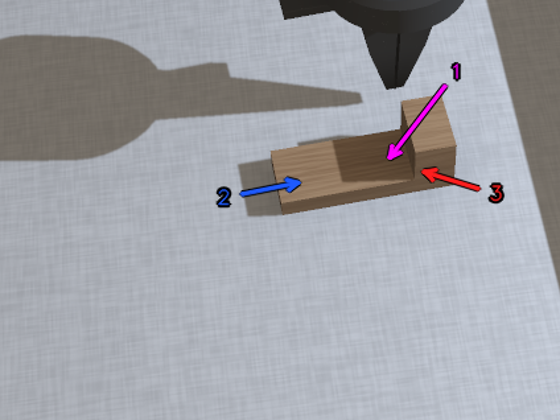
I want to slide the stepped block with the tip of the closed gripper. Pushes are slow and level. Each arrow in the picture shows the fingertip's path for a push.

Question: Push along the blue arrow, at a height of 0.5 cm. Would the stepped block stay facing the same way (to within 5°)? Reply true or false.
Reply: true
